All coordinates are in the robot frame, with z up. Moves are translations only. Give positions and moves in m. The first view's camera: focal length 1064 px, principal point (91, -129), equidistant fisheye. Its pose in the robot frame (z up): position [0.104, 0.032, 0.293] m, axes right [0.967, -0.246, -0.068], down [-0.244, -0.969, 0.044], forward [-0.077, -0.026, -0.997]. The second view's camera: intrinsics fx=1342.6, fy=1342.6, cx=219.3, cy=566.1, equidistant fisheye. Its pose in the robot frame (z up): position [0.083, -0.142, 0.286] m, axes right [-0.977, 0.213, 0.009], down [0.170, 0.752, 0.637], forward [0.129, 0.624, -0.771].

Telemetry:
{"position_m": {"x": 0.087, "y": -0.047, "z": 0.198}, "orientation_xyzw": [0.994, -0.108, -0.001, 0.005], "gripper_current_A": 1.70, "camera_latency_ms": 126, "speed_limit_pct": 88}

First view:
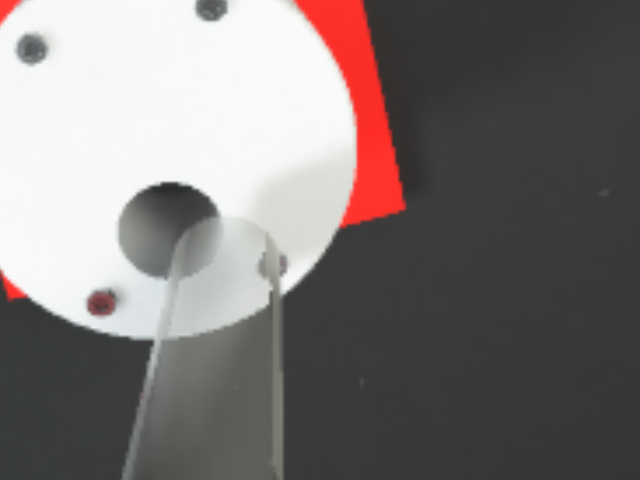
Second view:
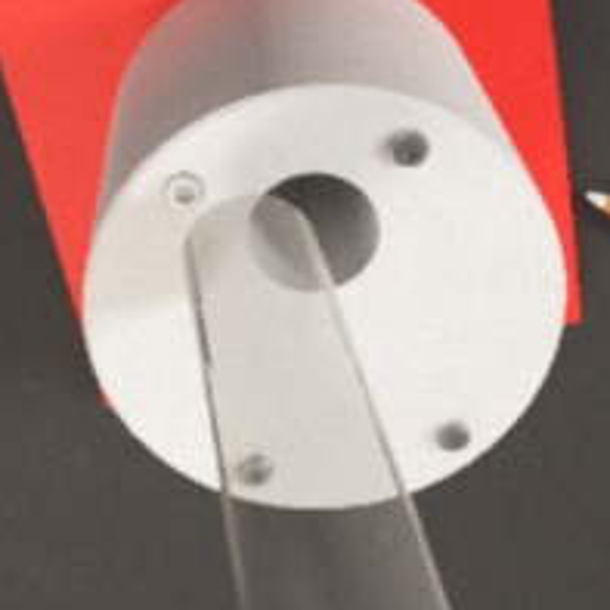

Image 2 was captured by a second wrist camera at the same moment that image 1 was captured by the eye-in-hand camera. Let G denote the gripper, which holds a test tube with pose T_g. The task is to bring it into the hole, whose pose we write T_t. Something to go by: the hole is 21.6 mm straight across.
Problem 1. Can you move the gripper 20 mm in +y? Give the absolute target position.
{"x": 0.087, "y": -0.027, "z": 0.198}
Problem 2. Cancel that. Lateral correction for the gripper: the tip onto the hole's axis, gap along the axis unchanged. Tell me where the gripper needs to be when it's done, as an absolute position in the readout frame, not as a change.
{"x": 0.077, "y": -0.043, "z": 0.198}
